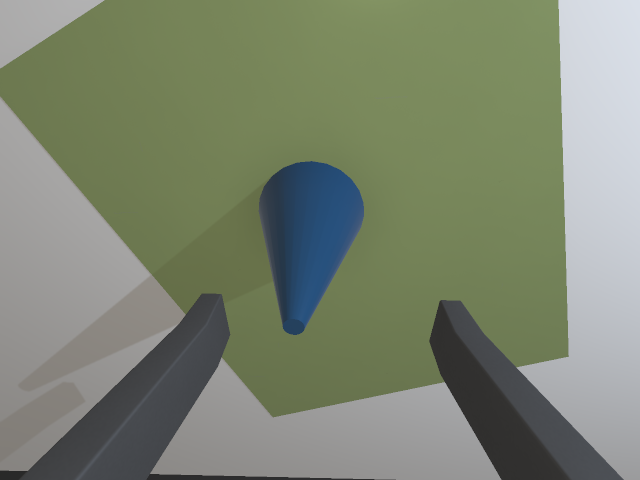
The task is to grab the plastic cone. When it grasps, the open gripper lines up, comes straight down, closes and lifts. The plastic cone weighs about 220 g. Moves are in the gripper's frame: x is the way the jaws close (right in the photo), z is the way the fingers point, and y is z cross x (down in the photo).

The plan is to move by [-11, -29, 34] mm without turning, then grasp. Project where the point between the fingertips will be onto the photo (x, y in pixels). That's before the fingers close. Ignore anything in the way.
[306, 216]

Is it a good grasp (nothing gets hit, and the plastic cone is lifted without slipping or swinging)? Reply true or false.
false
